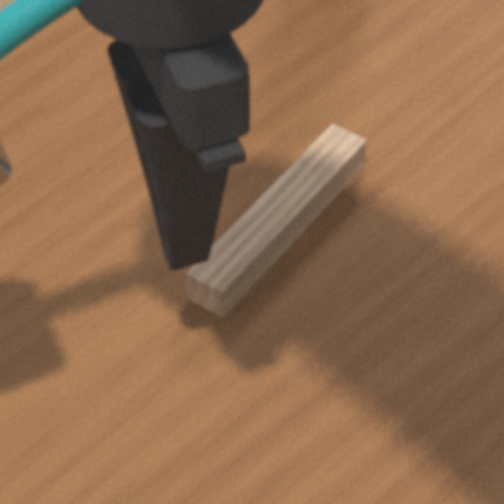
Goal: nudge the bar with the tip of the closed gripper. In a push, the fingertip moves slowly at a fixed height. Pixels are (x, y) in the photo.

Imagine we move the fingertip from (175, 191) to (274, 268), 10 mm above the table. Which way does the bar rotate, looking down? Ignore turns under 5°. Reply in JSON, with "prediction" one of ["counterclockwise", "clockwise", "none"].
{"prediction": "counterclockwise"}
